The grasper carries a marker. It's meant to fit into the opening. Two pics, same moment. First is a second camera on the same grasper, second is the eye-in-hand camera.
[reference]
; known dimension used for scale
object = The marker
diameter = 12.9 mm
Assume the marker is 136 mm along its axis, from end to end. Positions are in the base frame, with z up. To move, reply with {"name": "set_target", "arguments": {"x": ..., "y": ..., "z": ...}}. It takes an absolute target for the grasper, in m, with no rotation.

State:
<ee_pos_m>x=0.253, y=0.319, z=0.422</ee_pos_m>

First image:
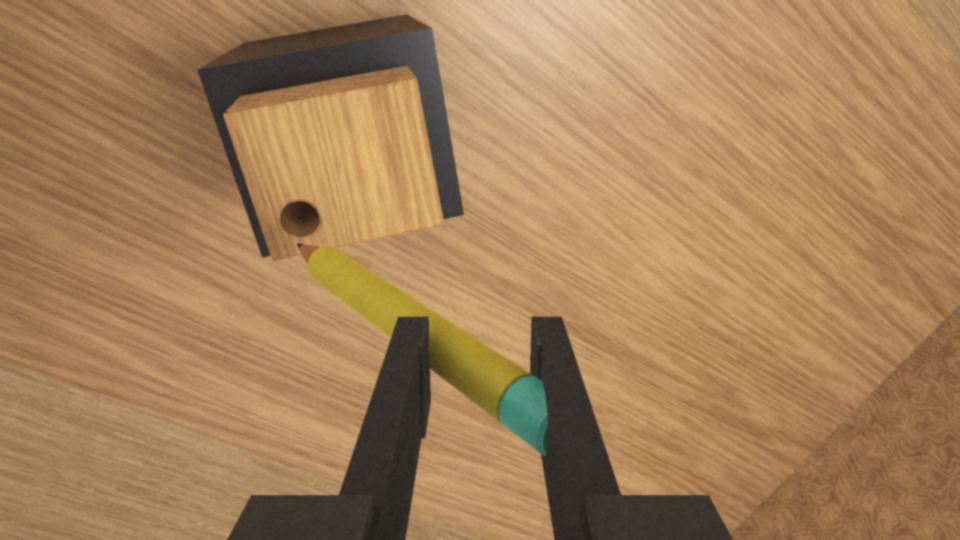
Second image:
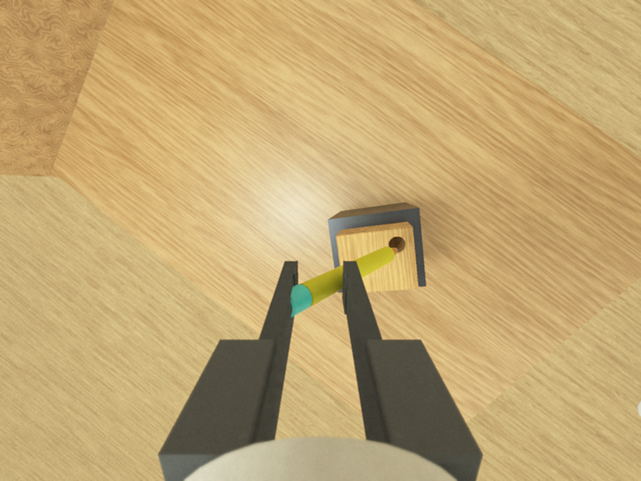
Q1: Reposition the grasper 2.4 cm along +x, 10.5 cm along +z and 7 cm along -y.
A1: {"name": "set_target", "arguments": {"x": 0.277, "y": 0.249, "z": 0.527}}
